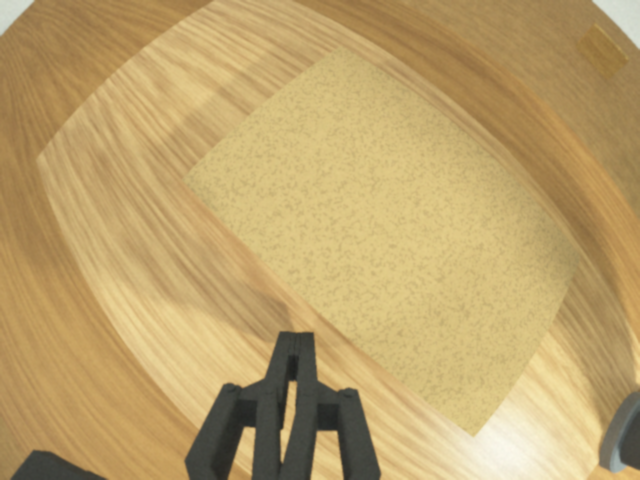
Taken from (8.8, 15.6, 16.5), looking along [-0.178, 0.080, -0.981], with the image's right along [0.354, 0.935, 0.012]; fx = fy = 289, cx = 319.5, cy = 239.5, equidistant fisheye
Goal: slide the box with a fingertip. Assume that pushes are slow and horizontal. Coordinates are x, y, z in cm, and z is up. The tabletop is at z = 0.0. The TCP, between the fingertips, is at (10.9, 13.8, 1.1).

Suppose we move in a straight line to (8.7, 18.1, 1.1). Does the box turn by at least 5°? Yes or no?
No

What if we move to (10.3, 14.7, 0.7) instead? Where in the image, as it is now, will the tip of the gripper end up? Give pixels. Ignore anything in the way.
(310, 328)

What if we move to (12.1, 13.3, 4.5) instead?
(292, 386)
